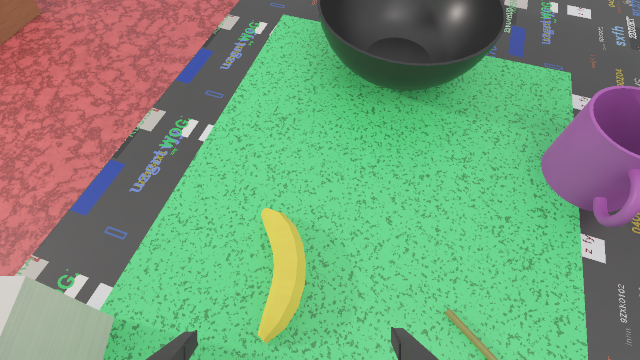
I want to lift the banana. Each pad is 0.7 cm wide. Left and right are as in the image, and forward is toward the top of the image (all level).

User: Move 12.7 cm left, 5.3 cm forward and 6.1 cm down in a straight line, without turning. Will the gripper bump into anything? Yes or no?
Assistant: Yes
